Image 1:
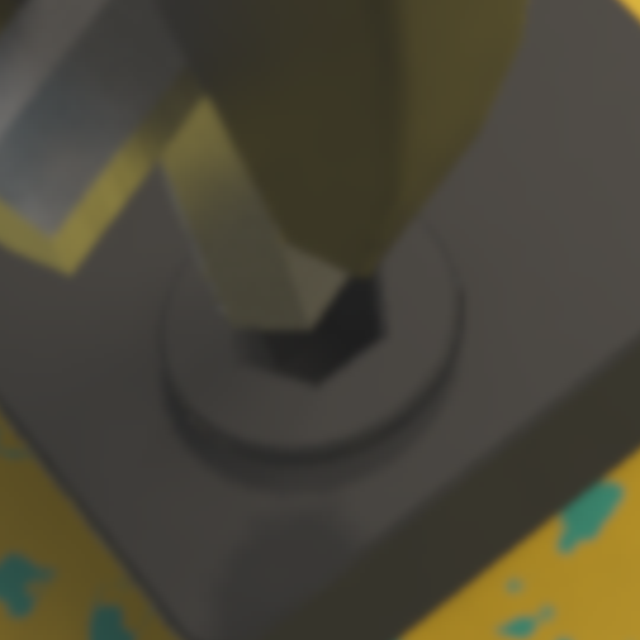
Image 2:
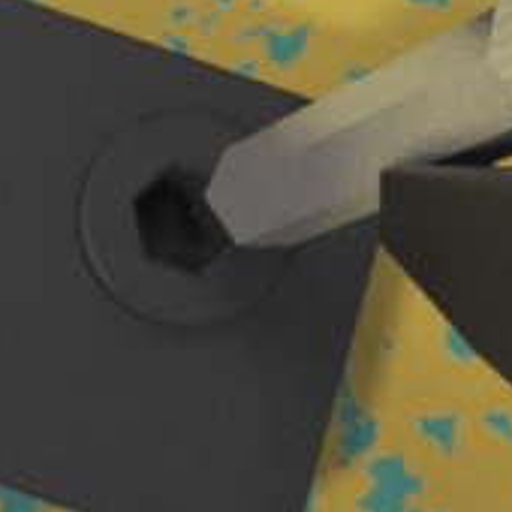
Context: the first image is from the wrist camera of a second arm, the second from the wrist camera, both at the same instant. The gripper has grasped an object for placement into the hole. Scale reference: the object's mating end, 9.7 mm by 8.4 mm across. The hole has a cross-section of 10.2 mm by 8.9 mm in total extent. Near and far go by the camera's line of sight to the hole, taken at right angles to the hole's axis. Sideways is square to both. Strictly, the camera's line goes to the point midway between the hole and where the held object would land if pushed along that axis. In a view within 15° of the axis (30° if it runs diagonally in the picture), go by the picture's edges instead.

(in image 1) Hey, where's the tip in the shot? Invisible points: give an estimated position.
(277, 268)
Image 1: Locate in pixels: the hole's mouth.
(308, 313)
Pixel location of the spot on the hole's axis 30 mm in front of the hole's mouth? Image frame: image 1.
(195, 76)
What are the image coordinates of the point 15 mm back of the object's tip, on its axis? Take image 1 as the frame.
(246, 180)
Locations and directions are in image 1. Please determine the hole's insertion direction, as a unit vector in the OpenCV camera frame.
[0.01, 0.52, 0.86]
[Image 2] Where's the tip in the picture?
(254, 199)
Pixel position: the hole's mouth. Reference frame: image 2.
(189, 219)
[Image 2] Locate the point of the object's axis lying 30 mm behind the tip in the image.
(476, 95)
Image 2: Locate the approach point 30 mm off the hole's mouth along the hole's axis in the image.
(366, 195)
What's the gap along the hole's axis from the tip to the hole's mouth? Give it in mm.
10 mm
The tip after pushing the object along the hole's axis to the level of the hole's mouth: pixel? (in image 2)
(203, 206)
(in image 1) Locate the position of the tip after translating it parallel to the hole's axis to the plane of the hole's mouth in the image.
(310, 337)
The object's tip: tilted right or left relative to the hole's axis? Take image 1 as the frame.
left
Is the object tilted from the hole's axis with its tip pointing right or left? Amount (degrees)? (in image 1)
left, 2.4 deg
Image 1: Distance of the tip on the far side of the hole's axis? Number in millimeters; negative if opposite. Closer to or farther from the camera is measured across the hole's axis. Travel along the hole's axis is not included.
-2
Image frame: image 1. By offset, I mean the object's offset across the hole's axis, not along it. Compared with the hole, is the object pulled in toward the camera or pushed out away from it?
Pulled in
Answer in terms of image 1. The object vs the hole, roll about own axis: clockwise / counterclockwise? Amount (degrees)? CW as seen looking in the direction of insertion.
counterclockwise, 19.2 deg
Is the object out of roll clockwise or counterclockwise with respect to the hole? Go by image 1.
counterclockwise
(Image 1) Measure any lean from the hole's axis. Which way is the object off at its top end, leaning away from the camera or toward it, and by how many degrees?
Toward the camera, 10.1°
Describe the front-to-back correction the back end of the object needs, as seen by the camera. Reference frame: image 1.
Leaning away from the camera
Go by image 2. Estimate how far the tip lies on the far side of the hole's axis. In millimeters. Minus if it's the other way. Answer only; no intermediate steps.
2
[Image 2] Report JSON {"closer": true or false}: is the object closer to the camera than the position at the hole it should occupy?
{"closer": false}
